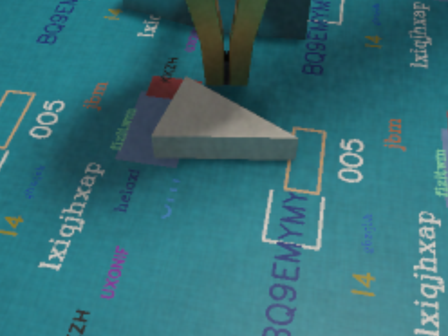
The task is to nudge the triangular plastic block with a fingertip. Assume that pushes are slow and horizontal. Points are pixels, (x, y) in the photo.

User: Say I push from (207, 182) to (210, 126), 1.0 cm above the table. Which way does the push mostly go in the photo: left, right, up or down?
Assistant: up

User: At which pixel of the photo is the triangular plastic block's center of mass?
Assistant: (211, 126)

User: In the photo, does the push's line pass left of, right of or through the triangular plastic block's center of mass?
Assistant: Through it

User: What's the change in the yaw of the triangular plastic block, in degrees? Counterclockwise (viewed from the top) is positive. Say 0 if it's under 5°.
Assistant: 0
